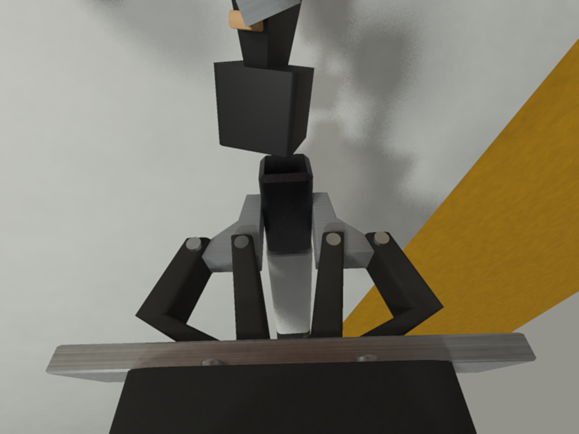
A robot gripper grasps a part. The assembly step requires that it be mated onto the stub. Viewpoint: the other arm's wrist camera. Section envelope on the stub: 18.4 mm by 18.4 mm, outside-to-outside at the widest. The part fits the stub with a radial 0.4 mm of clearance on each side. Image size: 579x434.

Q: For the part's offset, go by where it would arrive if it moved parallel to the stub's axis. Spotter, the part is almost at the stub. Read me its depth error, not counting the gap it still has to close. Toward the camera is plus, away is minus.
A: -4.7 mm

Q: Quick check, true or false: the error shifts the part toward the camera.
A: False

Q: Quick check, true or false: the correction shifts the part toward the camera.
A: True

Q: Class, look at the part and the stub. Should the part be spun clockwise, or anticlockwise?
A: anticlockwise

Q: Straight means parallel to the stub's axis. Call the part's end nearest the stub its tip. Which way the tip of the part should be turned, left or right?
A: It should be turned to the right.

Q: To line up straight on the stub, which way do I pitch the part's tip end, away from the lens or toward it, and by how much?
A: Away from the lens, 4°

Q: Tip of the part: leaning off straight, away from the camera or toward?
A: Toward

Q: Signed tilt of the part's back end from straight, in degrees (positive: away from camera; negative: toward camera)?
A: +4°

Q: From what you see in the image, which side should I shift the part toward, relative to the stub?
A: The right

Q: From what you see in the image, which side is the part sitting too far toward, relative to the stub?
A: The left

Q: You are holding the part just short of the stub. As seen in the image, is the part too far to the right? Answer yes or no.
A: No
